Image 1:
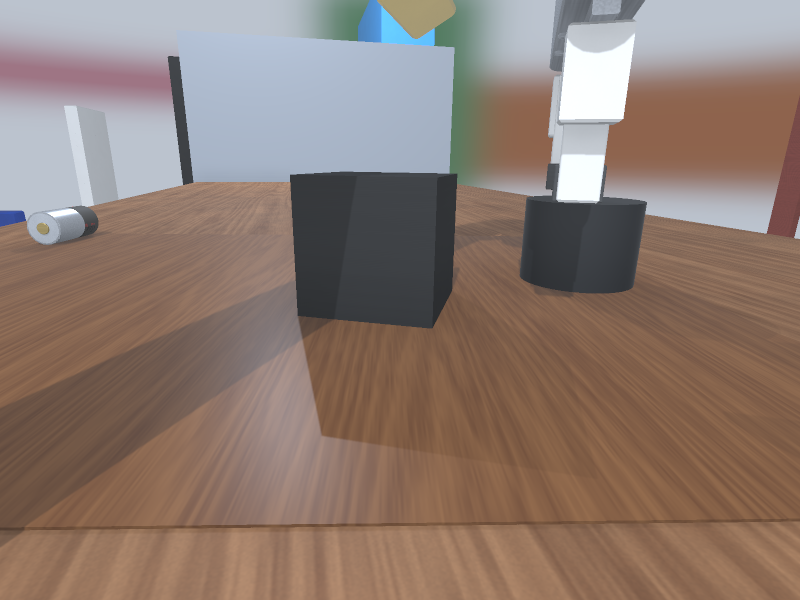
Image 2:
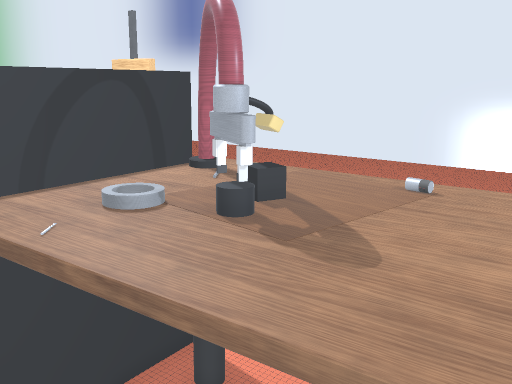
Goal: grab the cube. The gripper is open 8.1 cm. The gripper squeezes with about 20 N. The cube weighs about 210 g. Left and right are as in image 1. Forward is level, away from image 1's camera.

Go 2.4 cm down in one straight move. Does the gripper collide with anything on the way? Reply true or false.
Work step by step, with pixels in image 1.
Path of the gripper's tip: (568, 194) to (562, 242)
Height above the table: 5.2 cm to 2.8 cm
After 0.6 cm, a finger hits the cylinder at (577, 199).
Answer: true
